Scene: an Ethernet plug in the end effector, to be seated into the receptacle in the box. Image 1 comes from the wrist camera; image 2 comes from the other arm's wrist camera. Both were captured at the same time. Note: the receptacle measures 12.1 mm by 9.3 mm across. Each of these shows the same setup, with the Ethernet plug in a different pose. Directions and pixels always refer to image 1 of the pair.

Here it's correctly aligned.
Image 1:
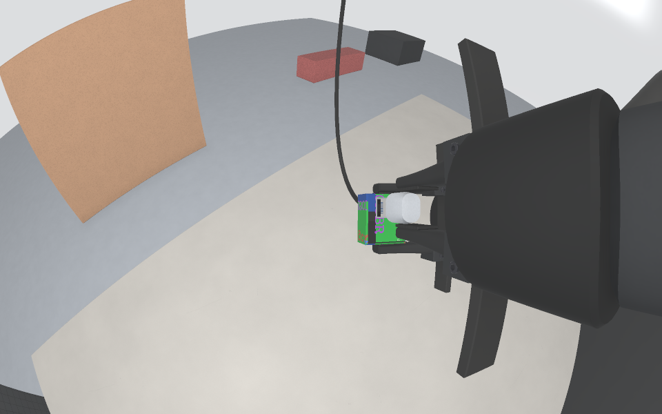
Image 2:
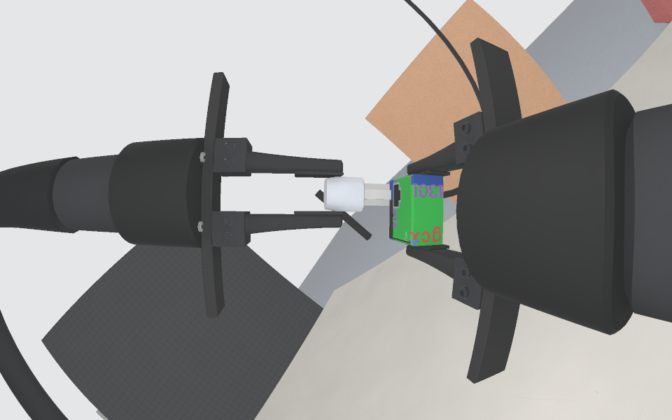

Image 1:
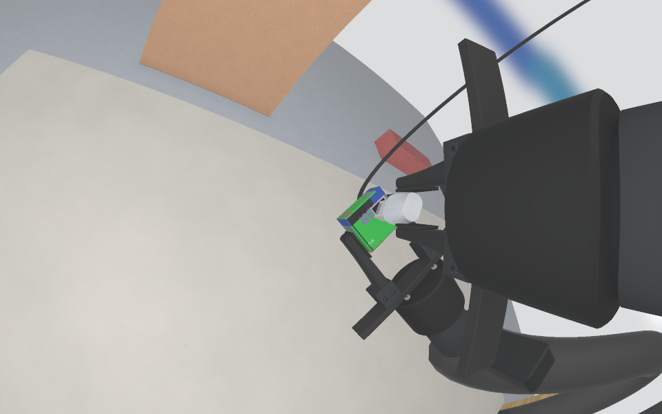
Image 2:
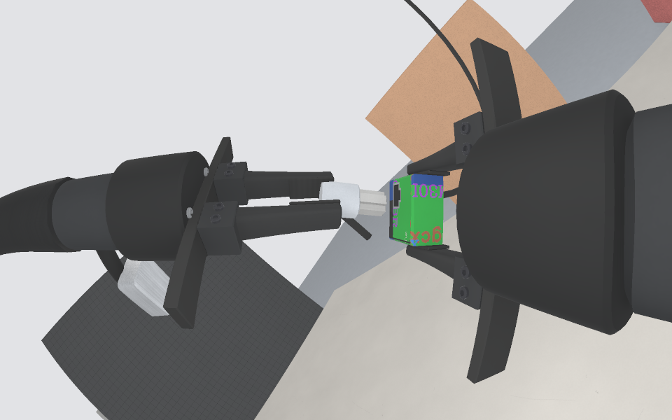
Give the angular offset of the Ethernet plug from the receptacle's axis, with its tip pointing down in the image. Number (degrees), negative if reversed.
3
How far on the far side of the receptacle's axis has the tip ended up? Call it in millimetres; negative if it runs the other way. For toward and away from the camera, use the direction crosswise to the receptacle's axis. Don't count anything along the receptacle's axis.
-4
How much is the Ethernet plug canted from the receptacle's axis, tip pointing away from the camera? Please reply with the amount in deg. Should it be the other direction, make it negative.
-4
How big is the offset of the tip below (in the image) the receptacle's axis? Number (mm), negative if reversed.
3
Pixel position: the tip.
[380, 211]
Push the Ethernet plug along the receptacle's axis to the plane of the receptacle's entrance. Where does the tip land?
[375, 211]

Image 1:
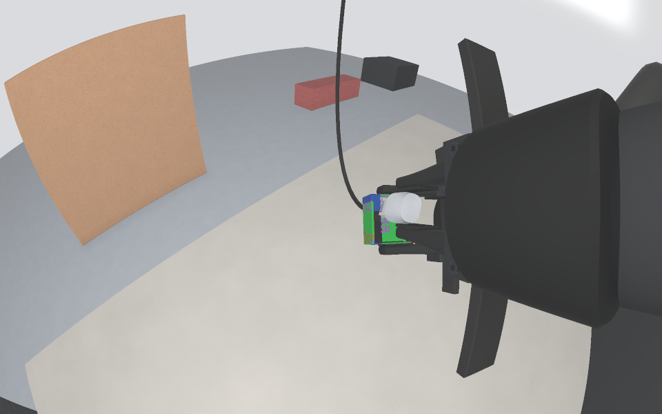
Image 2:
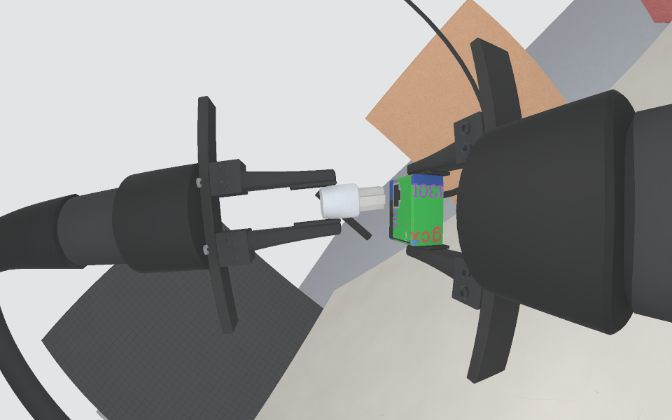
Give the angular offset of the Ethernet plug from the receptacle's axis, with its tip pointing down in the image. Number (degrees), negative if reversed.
-6
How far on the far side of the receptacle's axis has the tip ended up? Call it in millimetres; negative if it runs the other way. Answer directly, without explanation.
-5
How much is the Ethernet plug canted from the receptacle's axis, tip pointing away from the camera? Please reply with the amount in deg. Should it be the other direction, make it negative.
2
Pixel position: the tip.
[384, 207]
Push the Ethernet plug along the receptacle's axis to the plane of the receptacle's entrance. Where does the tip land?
[380, 208]

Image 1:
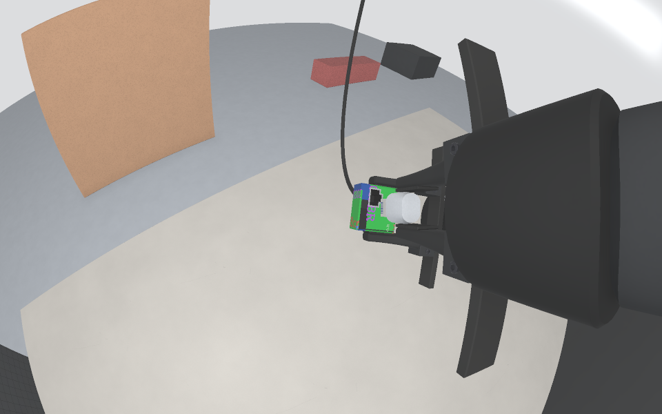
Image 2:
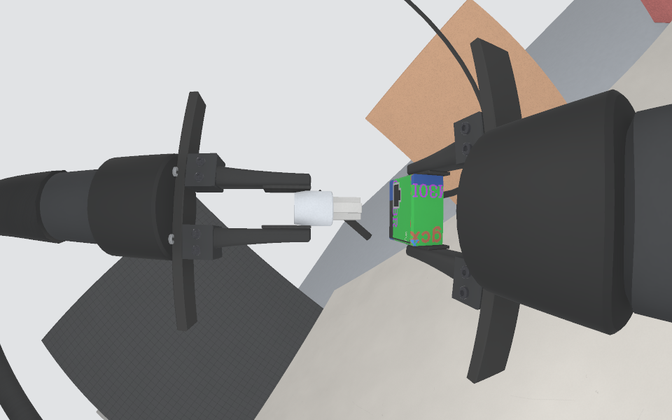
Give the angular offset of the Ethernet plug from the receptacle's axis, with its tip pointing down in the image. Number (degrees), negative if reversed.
0
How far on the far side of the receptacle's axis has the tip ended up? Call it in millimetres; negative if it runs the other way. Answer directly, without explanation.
-2
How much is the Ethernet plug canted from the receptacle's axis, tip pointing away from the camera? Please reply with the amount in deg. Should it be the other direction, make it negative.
0
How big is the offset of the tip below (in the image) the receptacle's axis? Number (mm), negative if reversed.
7
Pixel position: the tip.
[384, 207]
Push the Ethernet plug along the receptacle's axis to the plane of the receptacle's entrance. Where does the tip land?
[372, 207]
